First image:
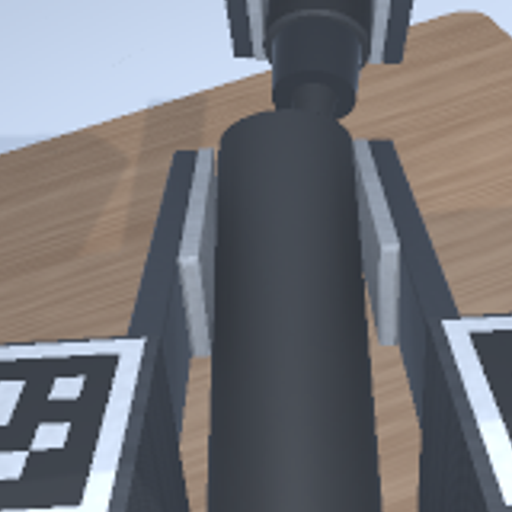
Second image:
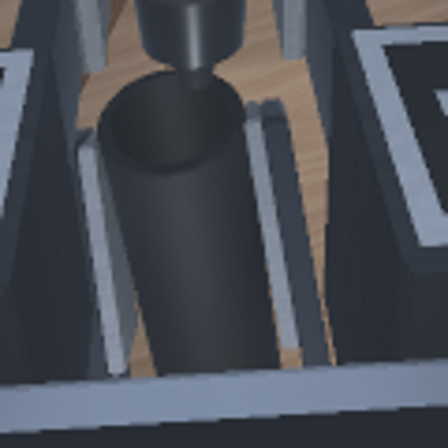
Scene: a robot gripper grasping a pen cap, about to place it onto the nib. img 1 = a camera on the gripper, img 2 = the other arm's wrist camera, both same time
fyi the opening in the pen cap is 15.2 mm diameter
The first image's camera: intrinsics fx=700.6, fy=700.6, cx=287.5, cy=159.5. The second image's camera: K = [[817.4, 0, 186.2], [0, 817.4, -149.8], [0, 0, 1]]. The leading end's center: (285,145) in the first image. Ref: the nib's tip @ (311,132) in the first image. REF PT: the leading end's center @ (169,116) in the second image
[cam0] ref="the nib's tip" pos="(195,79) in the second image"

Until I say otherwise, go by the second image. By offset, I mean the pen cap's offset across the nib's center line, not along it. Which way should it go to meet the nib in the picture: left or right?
Right

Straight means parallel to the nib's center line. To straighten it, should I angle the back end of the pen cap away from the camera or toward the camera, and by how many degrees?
Toward the camera, 3 degrees

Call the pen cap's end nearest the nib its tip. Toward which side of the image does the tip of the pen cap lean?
Left

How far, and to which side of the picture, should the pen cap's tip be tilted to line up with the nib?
5° to the right

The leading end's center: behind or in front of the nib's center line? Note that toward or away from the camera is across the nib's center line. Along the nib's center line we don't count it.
In front

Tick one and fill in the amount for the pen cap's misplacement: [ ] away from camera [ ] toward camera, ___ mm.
Toward camera, 1.8 mm
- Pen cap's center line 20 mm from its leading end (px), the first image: (289,284)
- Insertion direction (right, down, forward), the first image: [0.07, -0.83, 0.56]
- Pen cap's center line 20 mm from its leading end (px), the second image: (192,231)
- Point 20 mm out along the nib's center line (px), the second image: (202,204)
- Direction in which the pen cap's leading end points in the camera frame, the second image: [-0.14, -0.90, -0.42]
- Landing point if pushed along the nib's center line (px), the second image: (168,90)
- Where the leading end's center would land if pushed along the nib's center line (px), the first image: (287,123)

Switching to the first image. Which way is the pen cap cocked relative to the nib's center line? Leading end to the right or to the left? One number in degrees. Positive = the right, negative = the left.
-5

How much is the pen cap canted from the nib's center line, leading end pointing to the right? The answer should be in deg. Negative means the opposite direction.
-5
